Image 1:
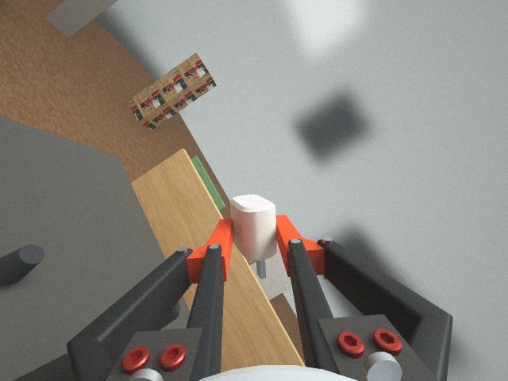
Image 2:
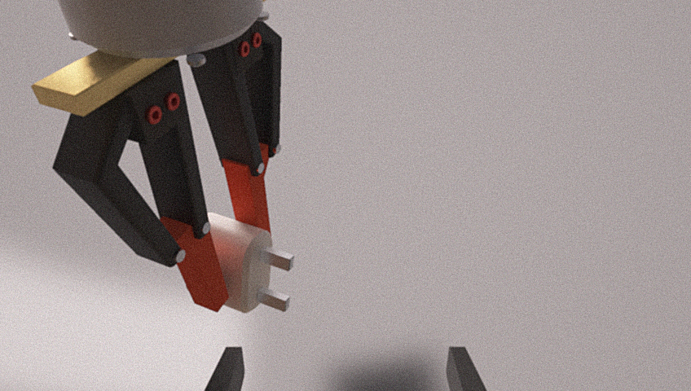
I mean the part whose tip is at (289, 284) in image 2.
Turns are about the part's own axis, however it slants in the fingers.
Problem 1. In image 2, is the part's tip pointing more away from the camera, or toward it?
Toward

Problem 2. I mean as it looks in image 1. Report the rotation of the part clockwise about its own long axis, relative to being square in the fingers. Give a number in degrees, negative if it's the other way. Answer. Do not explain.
-20

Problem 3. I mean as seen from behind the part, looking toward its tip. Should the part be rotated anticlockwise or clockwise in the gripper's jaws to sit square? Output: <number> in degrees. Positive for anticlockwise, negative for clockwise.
-20
